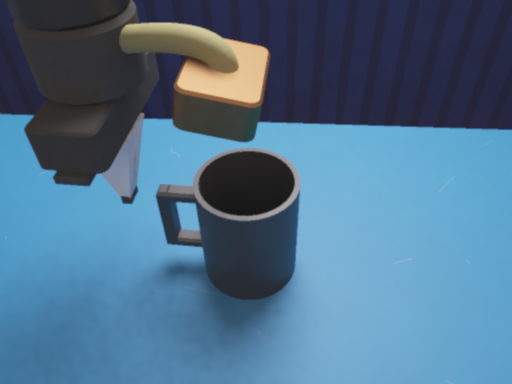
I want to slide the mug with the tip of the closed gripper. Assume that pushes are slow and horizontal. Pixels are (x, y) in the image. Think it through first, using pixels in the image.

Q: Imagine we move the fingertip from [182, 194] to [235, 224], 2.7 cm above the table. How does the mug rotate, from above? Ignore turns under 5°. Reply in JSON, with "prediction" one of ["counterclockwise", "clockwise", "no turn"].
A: Center of mass: [240, 229]
Looking along the push, its line passes 0.8 cm left of the center of mass.
Pushing on the left turns it clockwise.
Answer: {"prediction": "clockwise"}
